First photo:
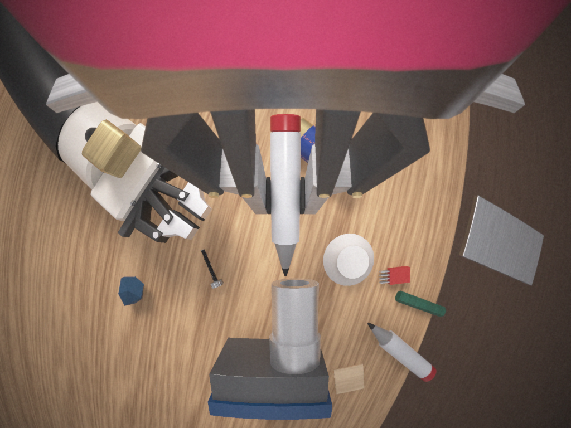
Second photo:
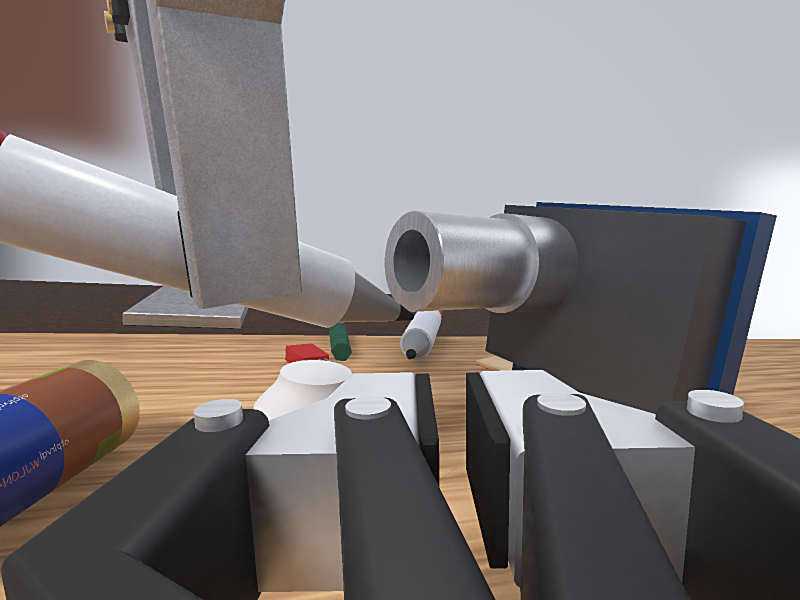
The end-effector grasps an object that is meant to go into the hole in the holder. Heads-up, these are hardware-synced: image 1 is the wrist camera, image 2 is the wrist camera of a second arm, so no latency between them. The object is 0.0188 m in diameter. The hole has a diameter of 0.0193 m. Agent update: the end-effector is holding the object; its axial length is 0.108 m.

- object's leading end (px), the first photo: (285,275)
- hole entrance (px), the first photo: (294,282)
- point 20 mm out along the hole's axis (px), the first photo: (294,252)
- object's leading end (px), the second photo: (412,317)
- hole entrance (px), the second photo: (410,261)
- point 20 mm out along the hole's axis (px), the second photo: (352,260)
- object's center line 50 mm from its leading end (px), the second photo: (251,266)
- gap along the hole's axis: 1.8 mm
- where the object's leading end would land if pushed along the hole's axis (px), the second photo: (417,316)
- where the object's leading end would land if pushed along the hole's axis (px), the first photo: (285,278)

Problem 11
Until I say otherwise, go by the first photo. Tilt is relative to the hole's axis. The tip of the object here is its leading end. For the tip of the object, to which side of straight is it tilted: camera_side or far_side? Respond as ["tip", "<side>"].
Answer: ["tip", "far_side"]

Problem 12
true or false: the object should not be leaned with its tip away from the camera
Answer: true

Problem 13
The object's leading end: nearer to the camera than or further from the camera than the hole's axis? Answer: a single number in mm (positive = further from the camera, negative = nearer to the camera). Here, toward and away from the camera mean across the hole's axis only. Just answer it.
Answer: 15.8

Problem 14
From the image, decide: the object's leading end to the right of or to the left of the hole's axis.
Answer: left

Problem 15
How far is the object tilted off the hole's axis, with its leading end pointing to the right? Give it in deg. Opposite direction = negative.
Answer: -1

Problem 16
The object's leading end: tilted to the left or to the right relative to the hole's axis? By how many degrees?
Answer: left, 1°

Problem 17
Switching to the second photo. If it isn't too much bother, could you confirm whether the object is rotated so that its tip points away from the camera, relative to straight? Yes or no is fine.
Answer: Yes

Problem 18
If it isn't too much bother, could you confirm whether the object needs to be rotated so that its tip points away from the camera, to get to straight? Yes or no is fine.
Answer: No
